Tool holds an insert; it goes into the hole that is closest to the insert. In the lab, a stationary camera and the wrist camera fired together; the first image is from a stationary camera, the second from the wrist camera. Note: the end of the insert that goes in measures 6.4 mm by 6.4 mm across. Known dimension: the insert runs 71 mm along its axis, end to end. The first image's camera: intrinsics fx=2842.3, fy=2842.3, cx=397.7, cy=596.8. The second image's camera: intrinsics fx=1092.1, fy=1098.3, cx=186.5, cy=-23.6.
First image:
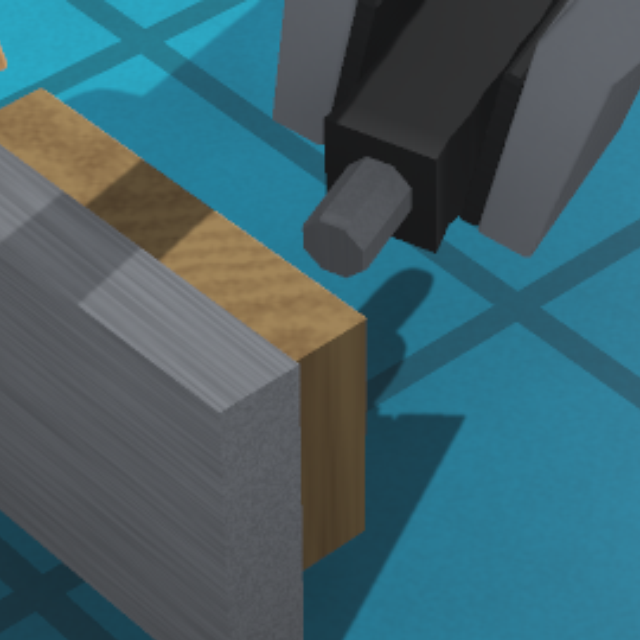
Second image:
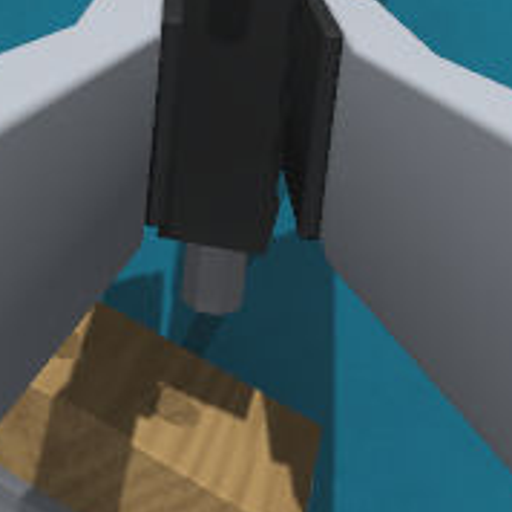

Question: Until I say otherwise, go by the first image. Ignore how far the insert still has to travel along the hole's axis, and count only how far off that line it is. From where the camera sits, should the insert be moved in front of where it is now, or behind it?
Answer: in front
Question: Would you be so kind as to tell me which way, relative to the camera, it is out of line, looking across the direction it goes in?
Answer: Away from the camera
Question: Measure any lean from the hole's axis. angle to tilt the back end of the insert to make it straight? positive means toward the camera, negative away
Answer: +8°
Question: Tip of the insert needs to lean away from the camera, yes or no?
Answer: Yes
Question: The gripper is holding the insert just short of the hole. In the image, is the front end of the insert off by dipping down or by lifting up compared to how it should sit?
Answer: down
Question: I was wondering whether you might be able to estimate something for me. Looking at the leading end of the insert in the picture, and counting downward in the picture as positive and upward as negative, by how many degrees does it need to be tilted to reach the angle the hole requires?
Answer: -18°
